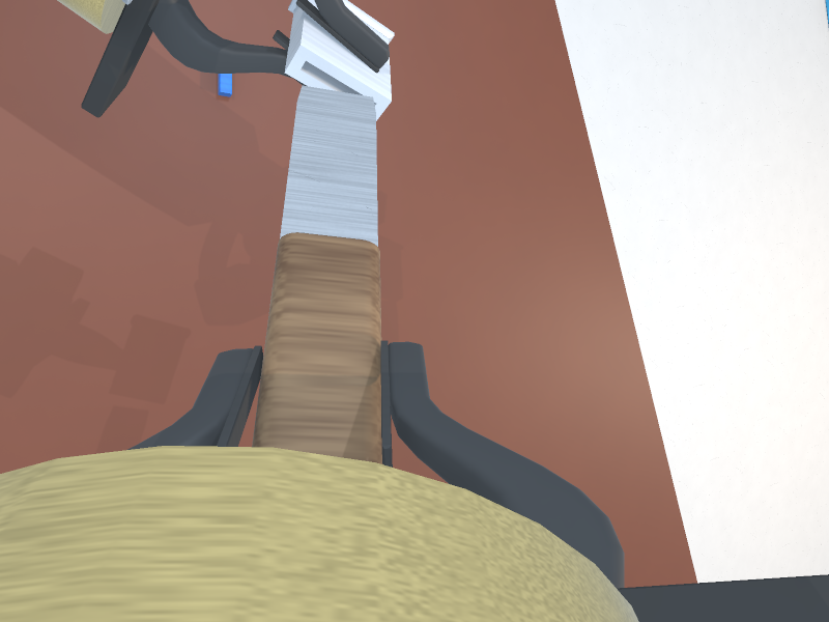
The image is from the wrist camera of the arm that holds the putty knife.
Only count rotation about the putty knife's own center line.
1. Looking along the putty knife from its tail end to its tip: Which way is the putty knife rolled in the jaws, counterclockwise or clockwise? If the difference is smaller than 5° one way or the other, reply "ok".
clockwise

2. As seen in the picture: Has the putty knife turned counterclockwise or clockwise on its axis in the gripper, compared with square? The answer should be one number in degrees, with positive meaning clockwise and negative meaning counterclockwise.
+12

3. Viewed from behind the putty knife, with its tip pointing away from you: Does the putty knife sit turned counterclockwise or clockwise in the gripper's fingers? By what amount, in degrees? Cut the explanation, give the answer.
clockwise, 12°
